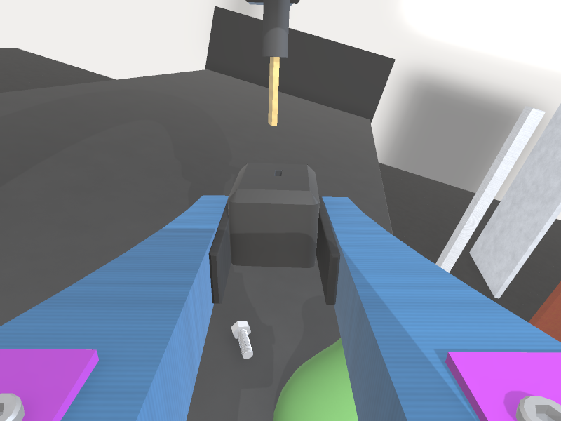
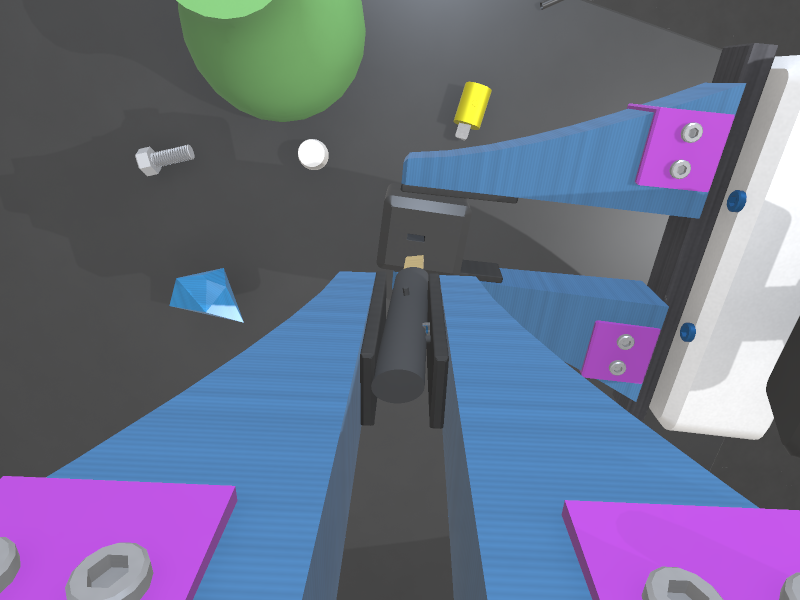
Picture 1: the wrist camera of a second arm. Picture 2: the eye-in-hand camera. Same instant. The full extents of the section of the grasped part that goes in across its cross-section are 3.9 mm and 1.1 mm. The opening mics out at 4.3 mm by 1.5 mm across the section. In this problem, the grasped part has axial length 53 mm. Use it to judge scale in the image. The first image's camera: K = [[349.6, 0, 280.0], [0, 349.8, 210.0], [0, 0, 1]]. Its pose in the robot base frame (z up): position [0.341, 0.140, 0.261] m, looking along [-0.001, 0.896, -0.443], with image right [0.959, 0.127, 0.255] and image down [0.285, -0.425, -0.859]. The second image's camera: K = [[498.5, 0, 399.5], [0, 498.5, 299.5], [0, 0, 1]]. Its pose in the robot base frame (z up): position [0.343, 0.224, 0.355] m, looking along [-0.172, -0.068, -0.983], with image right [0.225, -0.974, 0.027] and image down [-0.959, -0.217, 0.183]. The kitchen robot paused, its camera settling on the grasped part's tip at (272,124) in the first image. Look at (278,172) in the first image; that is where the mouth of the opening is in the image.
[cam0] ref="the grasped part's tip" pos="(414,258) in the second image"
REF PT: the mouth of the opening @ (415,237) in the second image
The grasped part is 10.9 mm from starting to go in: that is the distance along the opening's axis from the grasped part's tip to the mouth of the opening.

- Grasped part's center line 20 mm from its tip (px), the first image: (275,20)
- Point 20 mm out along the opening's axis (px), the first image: (279,80)
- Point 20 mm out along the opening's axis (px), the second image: (416,266)
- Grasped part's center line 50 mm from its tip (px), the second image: (399,373)
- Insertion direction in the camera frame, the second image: [0.03, -0.41, 0.91]
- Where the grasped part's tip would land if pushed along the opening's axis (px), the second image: (414,243)
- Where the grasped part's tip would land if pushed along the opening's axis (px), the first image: (272,172)
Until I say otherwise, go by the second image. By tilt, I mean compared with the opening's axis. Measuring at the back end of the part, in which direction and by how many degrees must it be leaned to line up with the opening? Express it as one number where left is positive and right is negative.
-2°
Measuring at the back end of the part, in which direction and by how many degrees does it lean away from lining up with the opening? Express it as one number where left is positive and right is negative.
+2°
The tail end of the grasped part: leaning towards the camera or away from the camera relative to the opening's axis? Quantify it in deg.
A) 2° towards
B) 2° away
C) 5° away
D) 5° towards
A
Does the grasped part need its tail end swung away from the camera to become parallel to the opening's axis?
Yes
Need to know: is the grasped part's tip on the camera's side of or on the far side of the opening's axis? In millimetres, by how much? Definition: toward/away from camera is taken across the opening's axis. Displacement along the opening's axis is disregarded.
Far side, 1.4 mm
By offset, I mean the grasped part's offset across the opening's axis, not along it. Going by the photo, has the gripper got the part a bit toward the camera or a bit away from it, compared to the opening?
A bit away from the camera, 1.4 mm.
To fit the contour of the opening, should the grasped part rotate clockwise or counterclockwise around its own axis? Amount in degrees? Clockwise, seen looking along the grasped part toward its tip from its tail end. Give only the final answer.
Clockwise, 15°
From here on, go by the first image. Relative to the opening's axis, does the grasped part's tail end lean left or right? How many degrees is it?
Right, 2°
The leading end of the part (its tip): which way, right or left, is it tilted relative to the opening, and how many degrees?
Left, 2°
